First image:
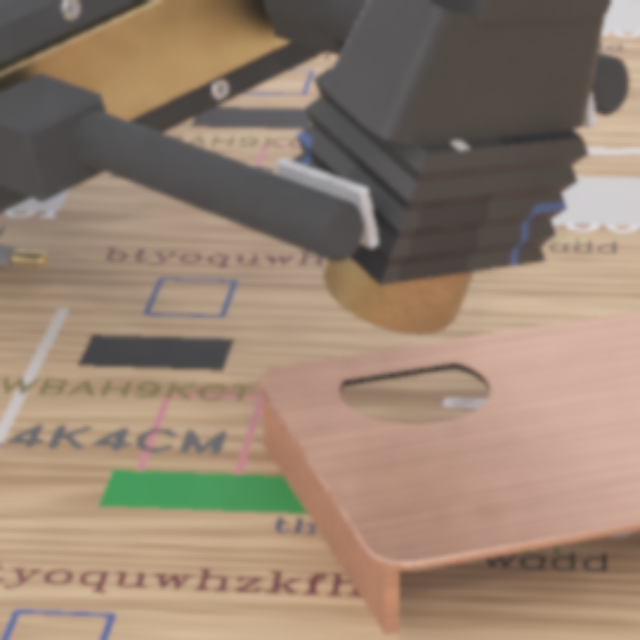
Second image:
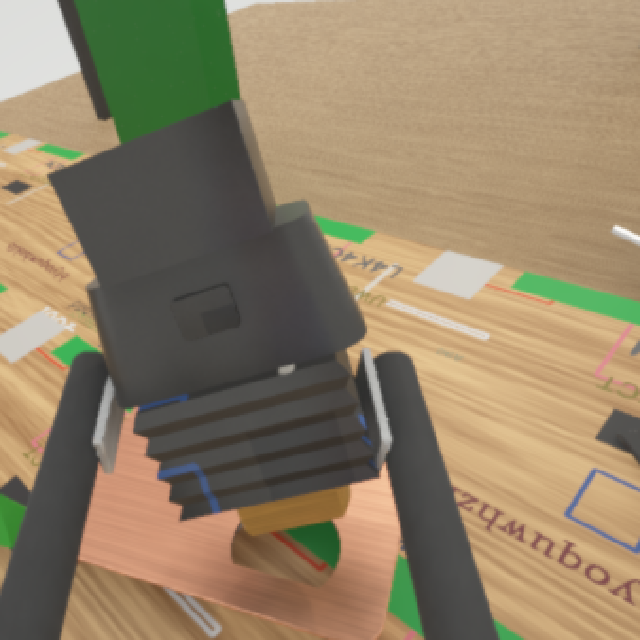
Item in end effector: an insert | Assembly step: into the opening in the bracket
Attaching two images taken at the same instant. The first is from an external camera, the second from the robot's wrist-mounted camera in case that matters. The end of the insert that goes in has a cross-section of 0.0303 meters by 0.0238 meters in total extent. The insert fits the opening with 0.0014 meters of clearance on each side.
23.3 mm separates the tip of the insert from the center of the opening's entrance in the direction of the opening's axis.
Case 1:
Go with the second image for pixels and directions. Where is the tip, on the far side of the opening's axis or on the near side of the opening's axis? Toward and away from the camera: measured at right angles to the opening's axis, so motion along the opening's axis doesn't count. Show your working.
The second image: tip at (296, 504), opening at (285, 544)
The first image: tip at (389, 295), opening at (414, 389)
Let g be the gap along the axis, d the offset away from the second image's camera, and s the offset to the right in the second image
s ≈ 5.4 mm
In the second image it looks 9.2 mm out along the axis: 0.49 g + 0.87 d - 0.03 s = 9.2
In the first image it looks 19.9 mm out along the axis: 0.9 g - 0.3 d - 0.32 s = 19.9
Solving: g = 23.3 mm, d = -2.3 mm
=> Near side

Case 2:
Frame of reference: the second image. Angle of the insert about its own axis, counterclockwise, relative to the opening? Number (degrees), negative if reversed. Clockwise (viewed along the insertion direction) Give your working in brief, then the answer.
Across its tip, its midline runs from (245, 515) to (349, 493)
Matched to the opening, that would run from (249, 502) to (347, 507)
So it's rolled about 21° counterclockwise
=> 21

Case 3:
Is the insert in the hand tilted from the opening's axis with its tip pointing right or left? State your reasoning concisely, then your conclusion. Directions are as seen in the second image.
Tip at (296, 504)
50 mm back along its center line: (232, 339)
If it were straight, that would be at (270, 367)
The difference has a component of 32.2 px left
At about 4.69 px/mm, that's 32.2 / 4.69 = 6.9 mm
Its top leans asin(6.9 / 50) = 8° that way, so its tip points right
=> Right

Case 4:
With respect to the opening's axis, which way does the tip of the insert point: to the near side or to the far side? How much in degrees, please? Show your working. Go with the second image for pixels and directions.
If it were straight, the insert would be seen about 33° from end-on
It's seen about 51° from end-on
Its top leans 51 - 33 = 18° to the far side, so its tip points to the near side
=> Near side, 18°
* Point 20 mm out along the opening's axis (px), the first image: (414, 305)
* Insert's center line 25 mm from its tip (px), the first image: (425, 194)
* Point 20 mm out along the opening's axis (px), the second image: (276, 508)
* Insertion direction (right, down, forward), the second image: [0.17, 0.71, 0.68]
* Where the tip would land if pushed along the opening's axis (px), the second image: (304, 548)
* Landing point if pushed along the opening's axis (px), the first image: (390, 394)

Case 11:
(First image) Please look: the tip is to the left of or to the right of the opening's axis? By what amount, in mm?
Left, 5.4 mm
